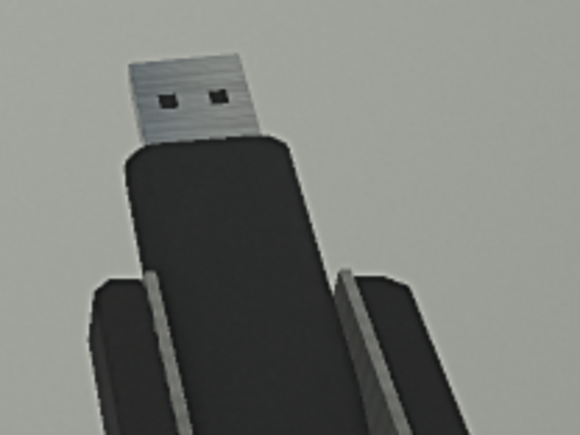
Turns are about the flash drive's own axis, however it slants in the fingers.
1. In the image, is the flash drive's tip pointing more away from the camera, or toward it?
Away

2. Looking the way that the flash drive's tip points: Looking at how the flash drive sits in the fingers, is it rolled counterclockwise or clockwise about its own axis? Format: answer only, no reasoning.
Counterclockwise

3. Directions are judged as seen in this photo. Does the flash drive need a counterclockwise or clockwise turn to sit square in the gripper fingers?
Clockwise
